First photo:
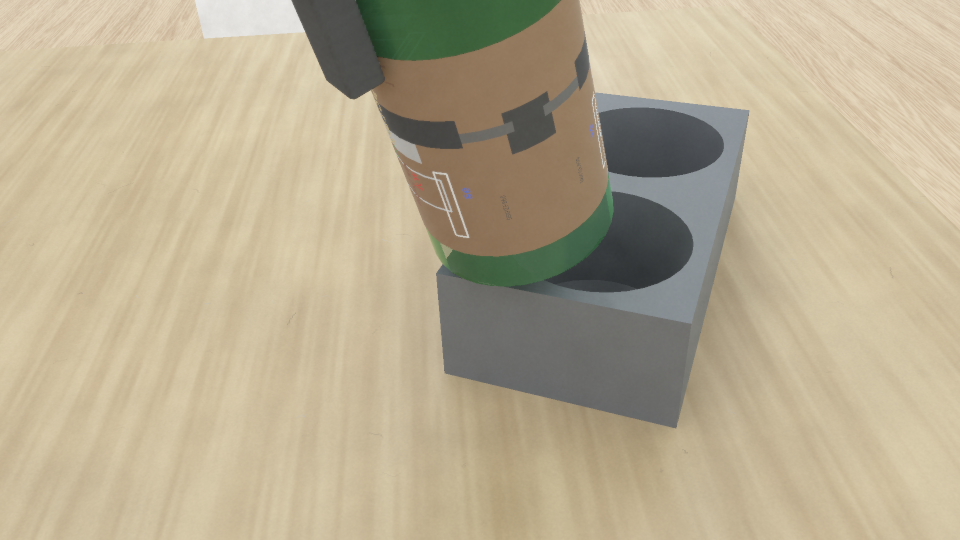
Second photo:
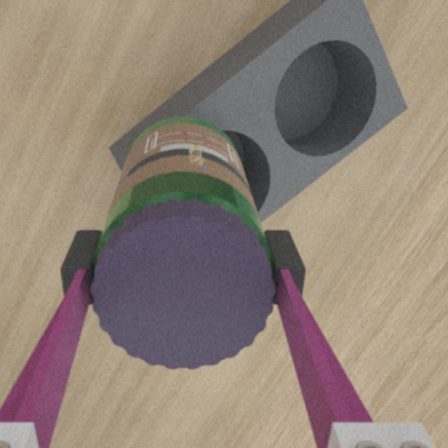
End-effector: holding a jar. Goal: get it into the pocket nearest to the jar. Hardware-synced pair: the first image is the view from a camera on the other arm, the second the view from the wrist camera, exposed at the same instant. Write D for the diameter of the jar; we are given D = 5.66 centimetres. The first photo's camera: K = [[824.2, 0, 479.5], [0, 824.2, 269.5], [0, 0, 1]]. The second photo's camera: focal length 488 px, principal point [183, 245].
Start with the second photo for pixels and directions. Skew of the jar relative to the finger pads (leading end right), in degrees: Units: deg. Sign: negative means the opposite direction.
0

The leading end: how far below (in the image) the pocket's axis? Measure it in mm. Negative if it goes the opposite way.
-11.0

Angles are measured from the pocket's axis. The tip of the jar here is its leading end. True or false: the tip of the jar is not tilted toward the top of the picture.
False

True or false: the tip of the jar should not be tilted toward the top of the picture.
True

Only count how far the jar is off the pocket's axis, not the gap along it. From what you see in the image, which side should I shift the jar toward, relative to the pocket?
The right

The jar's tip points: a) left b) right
b

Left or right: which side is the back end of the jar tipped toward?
Left

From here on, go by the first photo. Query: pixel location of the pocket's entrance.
[599, 236]

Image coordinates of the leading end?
[522, 221]

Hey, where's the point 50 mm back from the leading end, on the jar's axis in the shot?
[484, 87]

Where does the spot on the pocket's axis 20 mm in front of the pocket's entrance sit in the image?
[602, 181]

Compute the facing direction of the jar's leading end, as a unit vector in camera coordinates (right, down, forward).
[0.24, 0.67, 0.70]

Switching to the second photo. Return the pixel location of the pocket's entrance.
[219, 185]

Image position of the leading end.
[183, 173]

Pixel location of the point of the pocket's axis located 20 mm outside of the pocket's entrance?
[232, 198]

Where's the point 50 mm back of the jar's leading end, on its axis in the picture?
[183, 216]

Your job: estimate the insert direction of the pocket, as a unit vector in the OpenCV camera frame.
[-0.26, -0.42, 0.87]

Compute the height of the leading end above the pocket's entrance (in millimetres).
8.3 mm

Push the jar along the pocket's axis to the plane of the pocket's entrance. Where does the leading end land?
[178, 168]

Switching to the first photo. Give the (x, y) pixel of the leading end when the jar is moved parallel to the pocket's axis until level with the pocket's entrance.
[522, 244]
